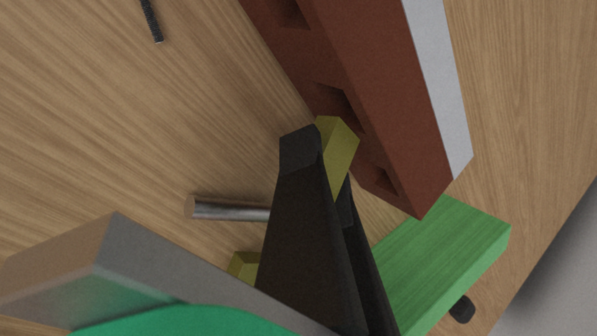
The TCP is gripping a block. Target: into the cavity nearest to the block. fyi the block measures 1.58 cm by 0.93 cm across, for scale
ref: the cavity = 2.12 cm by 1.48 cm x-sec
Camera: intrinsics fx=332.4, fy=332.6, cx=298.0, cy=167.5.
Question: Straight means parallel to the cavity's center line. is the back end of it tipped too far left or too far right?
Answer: right

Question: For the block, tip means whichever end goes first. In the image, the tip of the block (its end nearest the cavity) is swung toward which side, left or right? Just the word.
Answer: left

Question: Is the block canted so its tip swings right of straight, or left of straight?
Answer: Left

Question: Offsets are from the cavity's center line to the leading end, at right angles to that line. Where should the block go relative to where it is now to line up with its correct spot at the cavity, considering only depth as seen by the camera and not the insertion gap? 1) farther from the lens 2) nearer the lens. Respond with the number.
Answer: 2

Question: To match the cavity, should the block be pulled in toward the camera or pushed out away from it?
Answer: Pulled in

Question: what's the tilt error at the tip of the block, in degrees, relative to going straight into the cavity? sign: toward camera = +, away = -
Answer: -4°

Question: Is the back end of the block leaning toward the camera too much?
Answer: Yes

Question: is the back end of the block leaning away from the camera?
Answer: no

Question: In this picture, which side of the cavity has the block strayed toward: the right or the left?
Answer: It has strayed toward the right.
